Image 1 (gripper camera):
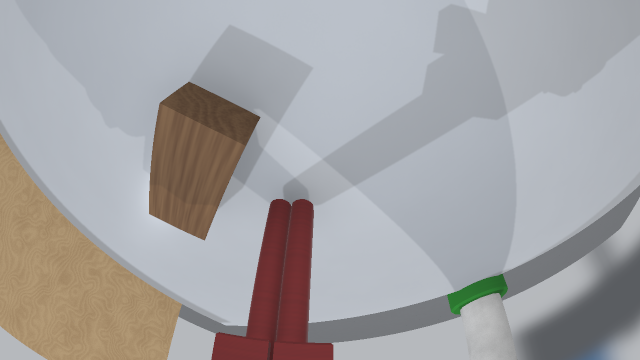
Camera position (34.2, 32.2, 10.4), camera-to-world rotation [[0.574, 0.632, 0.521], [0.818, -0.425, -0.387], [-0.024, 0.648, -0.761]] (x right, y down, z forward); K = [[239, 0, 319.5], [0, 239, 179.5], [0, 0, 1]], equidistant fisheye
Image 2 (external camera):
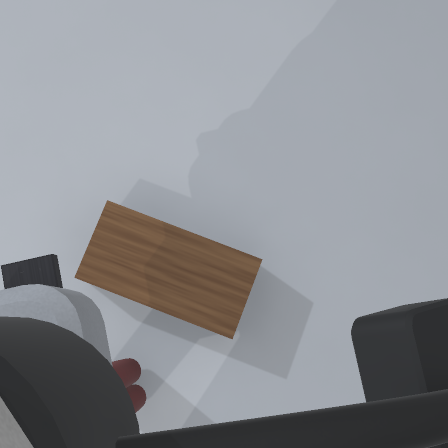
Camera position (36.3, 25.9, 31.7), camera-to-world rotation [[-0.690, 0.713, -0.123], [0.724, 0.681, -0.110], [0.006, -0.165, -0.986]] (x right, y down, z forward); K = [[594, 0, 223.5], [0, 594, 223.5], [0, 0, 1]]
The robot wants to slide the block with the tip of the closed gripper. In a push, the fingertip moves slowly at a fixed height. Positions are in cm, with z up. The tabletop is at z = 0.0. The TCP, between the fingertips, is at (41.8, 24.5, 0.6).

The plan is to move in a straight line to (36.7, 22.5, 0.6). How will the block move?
It slides along with almost no turn.
